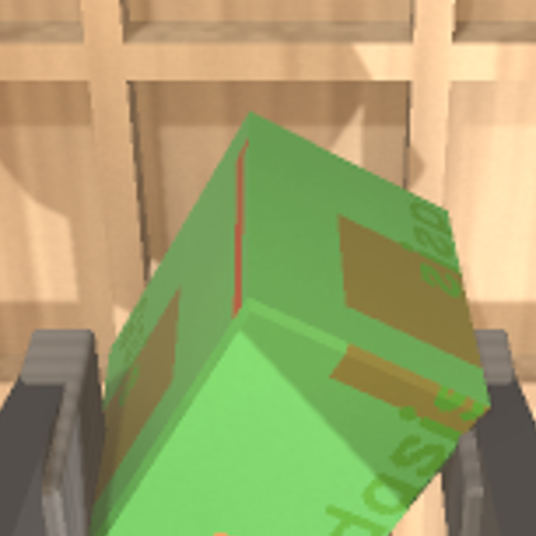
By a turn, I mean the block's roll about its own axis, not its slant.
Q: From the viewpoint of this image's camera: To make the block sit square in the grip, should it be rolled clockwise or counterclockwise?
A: Counterclockwise

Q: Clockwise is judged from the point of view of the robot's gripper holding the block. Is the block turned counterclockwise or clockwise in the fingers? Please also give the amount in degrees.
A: Clockwise, 30°

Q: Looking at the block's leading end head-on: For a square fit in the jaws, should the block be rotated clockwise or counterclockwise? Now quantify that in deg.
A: Clockwise, 30°
